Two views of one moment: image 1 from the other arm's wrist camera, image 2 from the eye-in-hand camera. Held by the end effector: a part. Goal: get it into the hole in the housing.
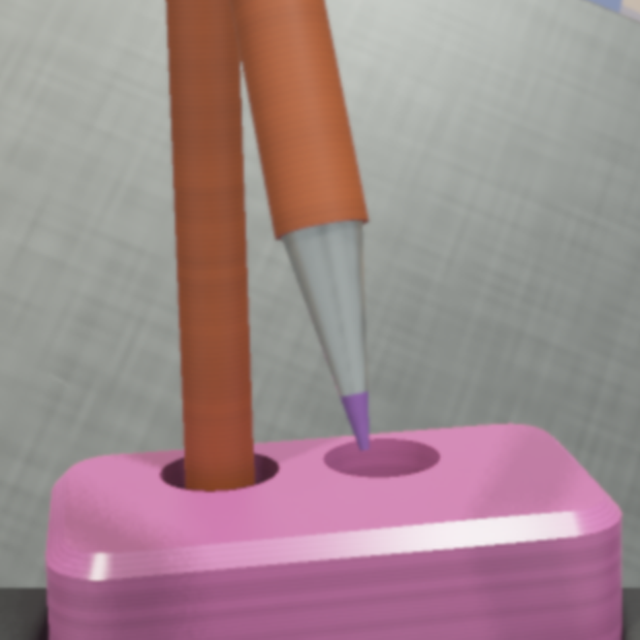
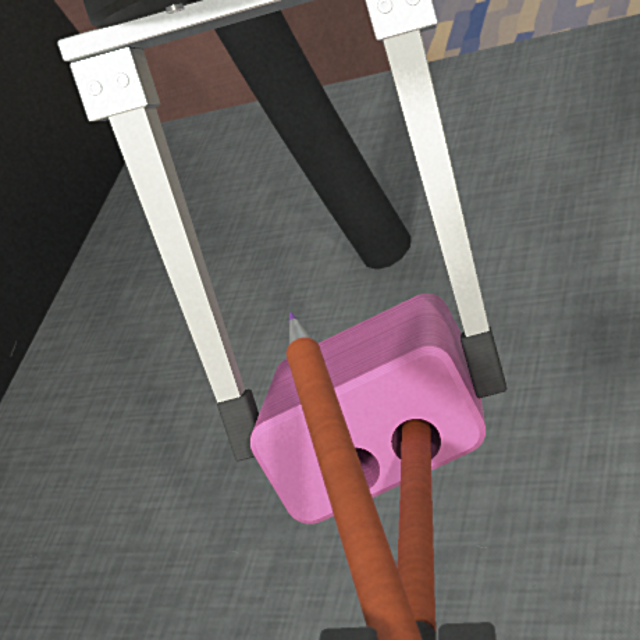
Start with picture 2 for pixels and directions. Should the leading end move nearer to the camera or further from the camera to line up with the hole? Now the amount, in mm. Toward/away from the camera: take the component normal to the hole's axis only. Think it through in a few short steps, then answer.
Picture 2: leading end at [290, 313], hole at [355, 470]
Picture 1: leading end at [364, 450], hole at [381, 457]
Let g be the gap along the axis, d the offset away from picture 2's camera, and s the offset to the right in picture 2
s ≈ -26.7 mm
In picture 2 it looks -38.0 mm out along the axis: 0.42 g + 0.9 d + 0.09 s = -38.0
In picture 1 it looks 0.7 mm out along the axis: 0.94 g + 0.28 d + 0.17 s = 0.7
Solving: g = 20.2 mm, d = -49.0 mm
Answer: 49.0 mm further
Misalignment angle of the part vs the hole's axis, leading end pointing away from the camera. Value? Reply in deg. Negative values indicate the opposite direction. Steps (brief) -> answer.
Leading end at [290, 313]
50 mm back along its center line: [326, 424]
If it were straight, that would be at [265, 378]
The difference has a component of 36.1 px further from the camera
At about 4.27 px/mm, that's 36.1 / 4.27 = 8.5 mm
Its back end leans asin(8.5 / 50) = 10° that way, so its leading end points nearer to the camera
Answer: -10
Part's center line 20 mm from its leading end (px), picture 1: [320, 221]
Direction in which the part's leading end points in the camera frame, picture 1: [0.20, 0.97, -0.15]
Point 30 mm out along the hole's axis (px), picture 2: [349, 517]
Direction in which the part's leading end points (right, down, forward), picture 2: [-0.29, -0.50, 0.81]
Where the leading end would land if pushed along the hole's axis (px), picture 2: [298, 293]
